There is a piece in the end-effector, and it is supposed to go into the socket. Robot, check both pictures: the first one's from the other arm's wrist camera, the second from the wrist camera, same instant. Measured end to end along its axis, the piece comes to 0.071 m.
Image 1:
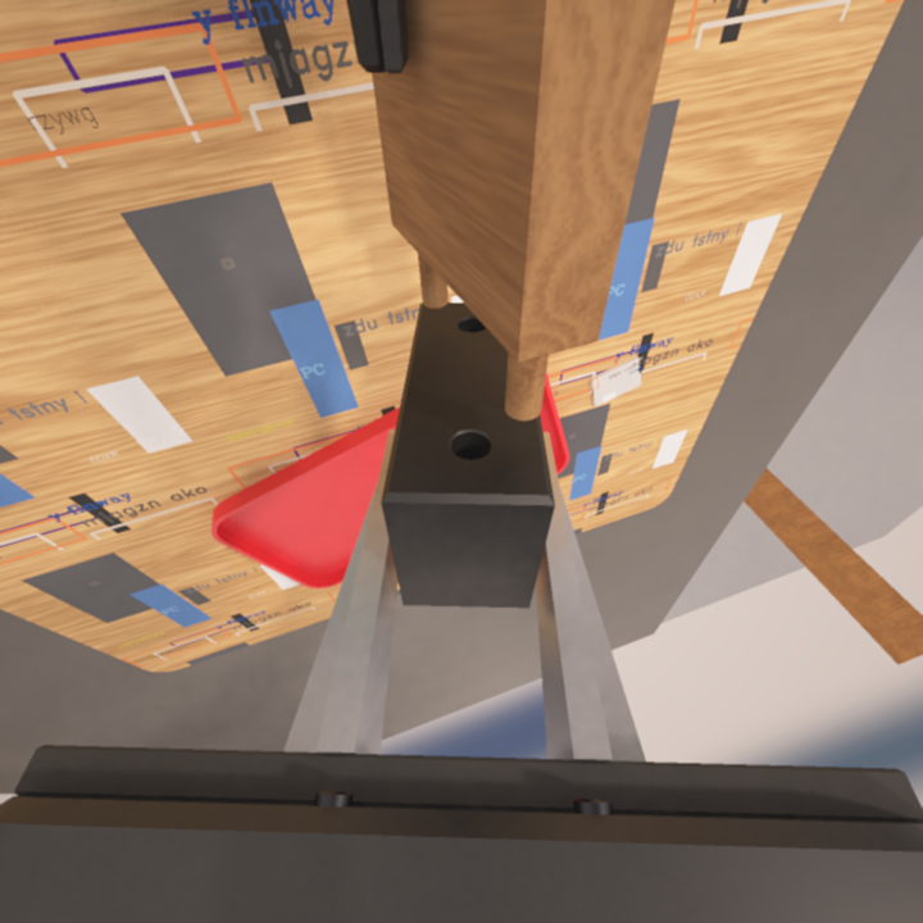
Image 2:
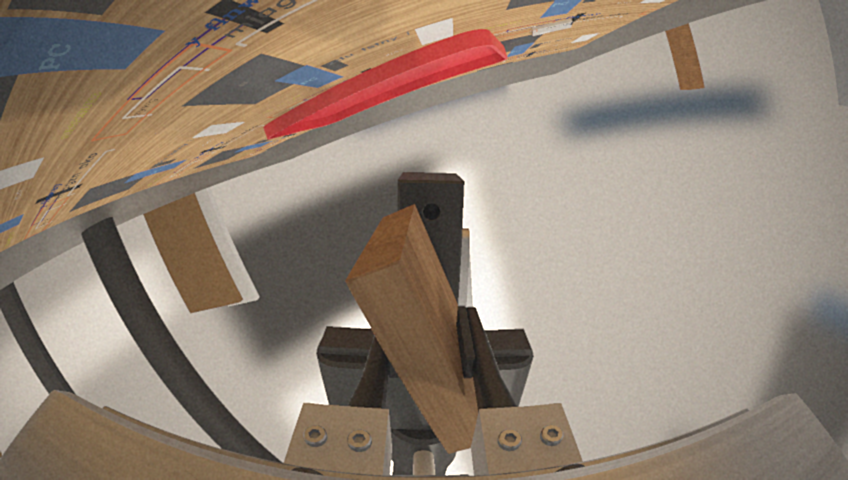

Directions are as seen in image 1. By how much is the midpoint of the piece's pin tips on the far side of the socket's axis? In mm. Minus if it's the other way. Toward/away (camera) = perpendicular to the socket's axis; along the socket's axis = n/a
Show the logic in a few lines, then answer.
Image 1: leading end at [472, 349], socket at [471, 374]
Image 2: leading end at [430, 266], socket at [430, 260]
Let g be the gap along the axis, d the offset away from image 1's camera, and s the offset to the right in image 1
s ≈ 0.0 mm
In image 1 it looks 5.0 mm out along the axis: 0.83 g + 0.56 d = 5.0
In image 2 it looks 2.3 mm out along the axis: 0.35 g - 0.93 d + 0.08 s = 2.3
Solving: g = 6.1 mm, d = -0.2 mm
=> -0.2
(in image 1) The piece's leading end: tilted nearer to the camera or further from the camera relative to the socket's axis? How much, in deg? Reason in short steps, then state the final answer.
Leading end at [472, 349]
30 mm back along its center line: [470, 173]
If it were straight, that would be at [475, 172]
The difference has a component of 0.4 px nearer to the camera
At about 1.64 px/mm, that's 0.4 / 1.64 = 0.2 mm
Its tail end leans asin(0.2 / 30) = 0° that way
=> 0°
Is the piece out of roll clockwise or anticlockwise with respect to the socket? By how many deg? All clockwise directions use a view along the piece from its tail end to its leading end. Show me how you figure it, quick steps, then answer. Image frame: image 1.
Across its leading end, its midline runs from [458, 352] to [485, 345]
Matched to the socket, that would run from [457, 349] to [486, 349]
So it's rolled about 24° anticlockwise
=> 24° anticlockwise
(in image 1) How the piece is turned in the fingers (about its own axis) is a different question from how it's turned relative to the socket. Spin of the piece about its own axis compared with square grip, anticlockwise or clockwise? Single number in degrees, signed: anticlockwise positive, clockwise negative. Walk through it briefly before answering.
Across its leading end, its midline runs from [458, 352] to [485, 345]
Square in the fingers, that would run from [457, 349] to [486, 349]
So it's rolled about 24° anticlockwise
=> +24
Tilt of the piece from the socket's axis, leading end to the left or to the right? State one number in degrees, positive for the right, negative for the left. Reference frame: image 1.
+2
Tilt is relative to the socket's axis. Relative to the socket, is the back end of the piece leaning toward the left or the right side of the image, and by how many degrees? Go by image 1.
Toward the left side, 2 degrees
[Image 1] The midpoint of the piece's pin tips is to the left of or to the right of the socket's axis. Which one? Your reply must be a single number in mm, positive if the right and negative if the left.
0.0
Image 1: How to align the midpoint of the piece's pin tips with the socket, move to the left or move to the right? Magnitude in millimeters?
0.0 mm
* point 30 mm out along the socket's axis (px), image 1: [474, 217]
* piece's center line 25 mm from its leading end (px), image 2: [430, 292]
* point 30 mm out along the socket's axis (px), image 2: [432, 290]
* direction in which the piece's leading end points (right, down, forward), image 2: [0.02, -0.29, 0.96]
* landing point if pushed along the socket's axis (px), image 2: [430, 260]
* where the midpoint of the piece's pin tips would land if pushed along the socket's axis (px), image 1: [471, 375]
